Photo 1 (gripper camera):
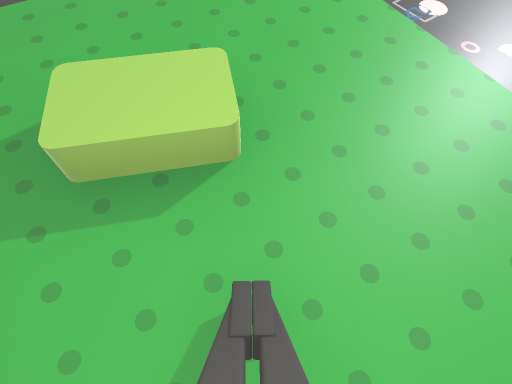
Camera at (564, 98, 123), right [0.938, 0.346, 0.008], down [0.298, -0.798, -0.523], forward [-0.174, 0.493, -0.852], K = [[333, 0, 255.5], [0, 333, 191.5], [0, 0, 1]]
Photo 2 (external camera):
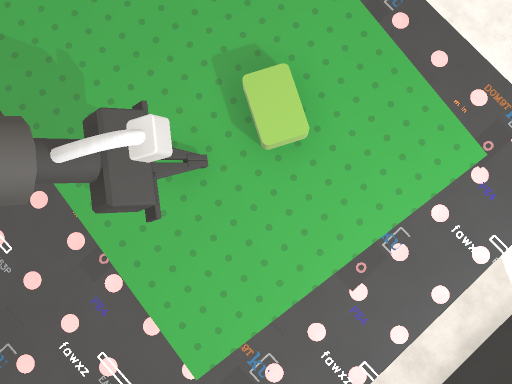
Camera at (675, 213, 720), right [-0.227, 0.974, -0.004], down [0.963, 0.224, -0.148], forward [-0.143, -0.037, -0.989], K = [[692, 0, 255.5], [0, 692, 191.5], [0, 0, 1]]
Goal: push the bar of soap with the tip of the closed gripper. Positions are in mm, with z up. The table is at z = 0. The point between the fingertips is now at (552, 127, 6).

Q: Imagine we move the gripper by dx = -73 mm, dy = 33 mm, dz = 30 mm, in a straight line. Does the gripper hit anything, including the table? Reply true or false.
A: false
